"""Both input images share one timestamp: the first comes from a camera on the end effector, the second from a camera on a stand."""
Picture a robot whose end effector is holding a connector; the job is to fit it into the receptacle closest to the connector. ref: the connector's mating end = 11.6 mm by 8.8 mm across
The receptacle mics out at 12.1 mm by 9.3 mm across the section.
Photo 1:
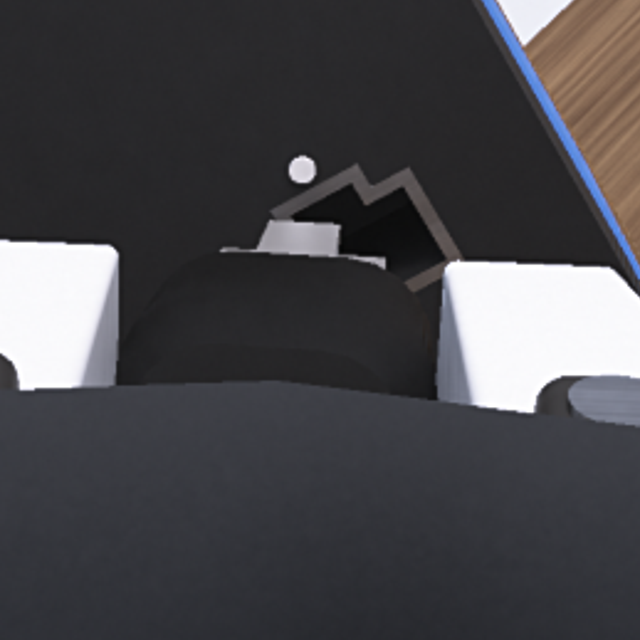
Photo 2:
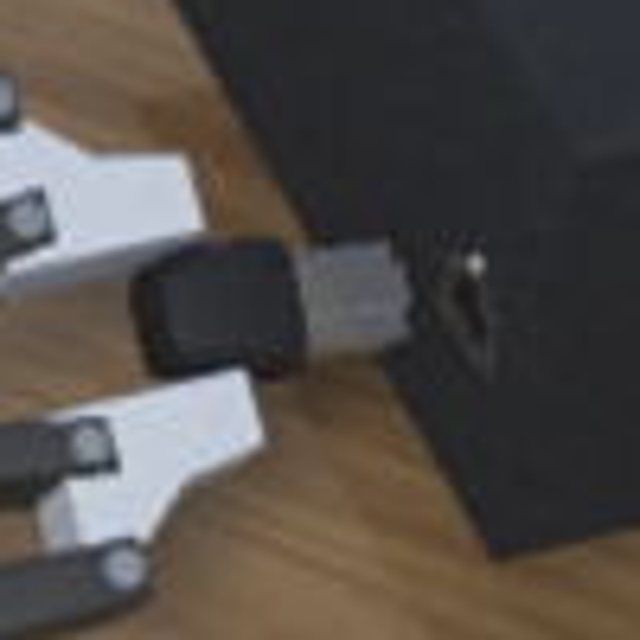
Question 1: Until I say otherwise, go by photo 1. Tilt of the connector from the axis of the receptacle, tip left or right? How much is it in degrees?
Right, 3°
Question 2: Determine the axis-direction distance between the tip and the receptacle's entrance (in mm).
10 mm
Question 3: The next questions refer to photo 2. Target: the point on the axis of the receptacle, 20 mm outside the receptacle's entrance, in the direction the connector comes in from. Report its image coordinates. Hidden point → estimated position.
x=319, y=349
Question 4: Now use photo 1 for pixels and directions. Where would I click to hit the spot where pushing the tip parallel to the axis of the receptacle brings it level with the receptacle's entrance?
x=301, y=242
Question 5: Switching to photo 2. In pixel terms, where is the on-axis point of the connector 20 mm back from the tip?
x=243, y=311
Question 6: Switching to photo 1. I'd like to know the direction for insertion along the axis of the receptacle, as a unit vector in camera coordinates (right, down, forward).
[0.04, -0.28, 0.96]
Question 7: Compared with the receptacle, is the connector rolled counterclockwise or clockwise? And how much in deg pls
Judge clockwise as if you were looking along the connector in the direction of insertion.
Clockwise, 32°
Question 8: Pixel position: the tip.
x=301, y=297
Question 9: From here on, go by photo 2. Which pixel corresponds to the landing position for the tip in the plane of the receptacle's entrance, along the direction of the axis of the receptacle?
x=463, y=278
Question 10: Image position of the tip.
x=385, y=295
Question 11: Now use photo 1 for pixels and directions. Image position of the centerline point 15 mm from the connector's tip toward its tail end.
x=287, y=351
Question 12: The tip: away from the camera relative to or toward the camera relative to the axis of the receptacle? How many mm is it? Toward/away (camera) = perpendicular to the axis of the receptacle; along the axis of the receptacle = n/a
Toward, 2 mm
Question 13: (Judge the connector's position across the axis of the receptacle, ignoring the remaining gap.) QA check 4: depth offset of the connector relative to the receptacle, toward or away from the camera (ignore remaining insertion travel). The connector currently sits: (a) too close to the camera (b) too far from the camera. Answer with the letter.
a
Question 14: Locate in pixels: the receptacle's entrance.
x=357, y=258
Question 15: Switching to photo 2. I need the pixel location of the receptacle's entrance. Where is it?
x=469, y=314
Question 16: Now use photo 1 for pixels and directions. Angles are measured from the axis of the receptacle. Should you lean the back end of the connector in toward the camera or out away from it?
away
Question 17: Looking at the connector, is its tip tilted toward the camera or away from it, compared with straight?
away
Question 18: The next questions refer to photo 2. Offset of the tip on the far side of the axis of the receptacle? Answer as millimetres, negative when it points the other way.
0
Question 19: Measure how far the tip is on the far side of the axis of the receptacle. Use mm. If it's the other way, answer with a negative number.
0
